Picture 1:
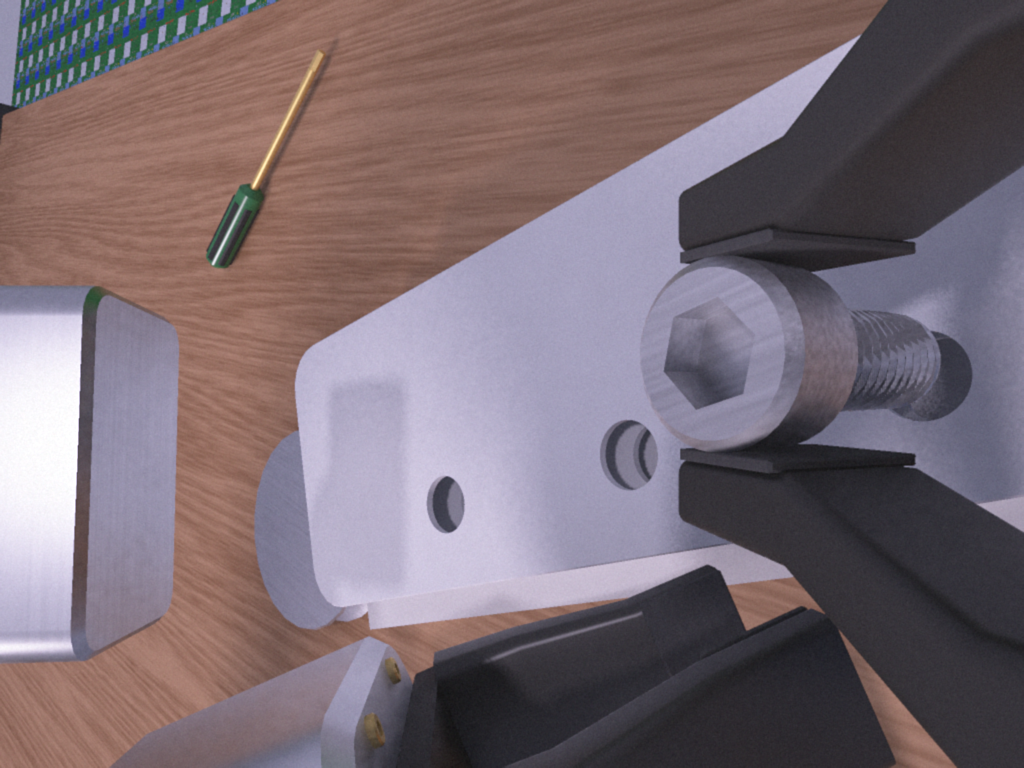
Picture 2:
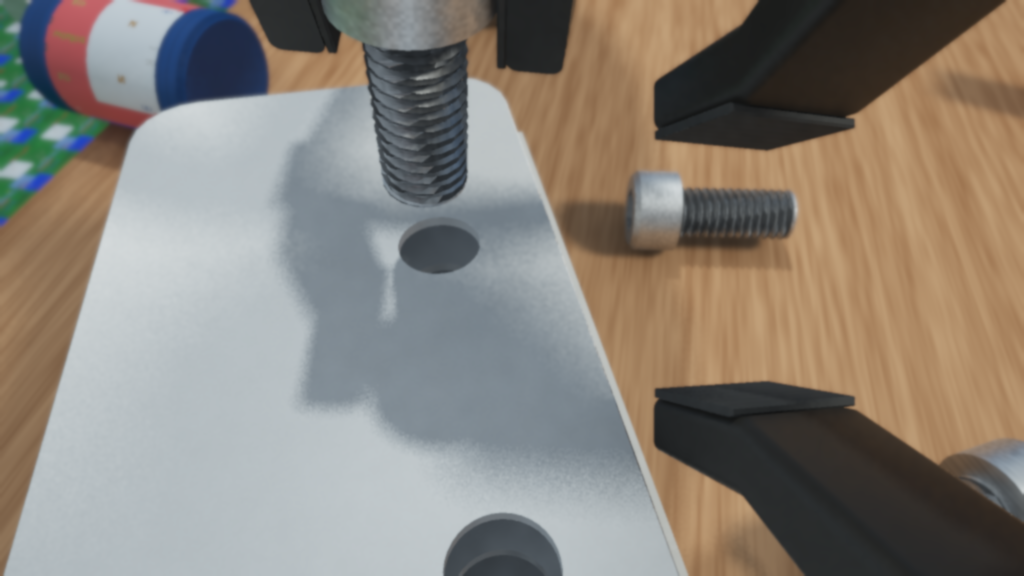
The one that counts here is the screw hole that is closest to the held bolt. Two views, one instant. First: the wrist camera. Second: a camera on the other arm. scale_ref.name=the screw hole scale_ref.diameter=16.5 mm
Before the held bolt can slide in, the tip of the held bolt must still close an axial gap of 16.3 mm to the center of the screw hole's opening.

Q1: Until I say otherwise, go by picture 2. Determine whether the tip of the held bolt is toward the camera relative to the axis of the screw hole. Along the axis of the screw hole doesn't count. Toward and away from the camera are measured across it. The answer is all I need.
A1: No
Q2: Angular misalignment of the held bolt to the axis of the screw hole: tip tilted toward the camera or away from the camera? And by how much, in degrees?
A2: Away, 7 degrees
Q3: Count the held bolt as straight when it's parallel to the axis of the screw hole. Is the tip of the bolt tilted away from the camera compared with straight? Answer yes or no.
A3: yes
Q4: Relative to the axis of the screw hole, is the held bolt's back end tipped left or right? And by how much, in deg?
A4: Right, 1 degree
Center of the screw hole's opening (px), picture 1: (920, 375)
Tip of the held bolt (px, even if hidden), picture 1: (892, 361)
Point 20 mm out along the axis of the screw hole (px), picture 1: (881, 368)
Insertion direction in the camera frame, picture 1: [0.69, 0.05, 0.72]
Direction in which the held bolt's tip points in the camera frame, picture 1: [0.77, 0.00, 0.64]
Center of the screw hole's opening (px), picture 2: (439, 244)
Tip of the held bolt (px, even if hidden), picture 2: (425, 178)
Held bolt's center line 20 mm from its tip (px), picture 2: (418, 89)
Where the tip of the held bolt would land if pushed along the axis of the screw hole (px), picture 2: (432, 242)
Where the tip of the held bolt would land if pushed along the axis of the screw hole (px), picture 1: (924, 367)
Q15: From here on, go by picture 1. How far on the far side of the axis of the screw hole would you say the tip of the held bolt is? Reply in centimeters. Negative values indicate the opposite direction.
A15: -0.02
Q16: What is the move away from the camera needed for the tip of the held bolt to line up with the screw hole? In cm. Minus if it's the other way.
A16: 0.02
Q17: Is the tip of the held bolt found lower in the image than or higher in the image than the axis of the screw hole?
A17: Higher
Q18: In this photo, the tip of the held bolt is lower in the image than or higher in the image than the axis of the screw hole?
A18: Higher
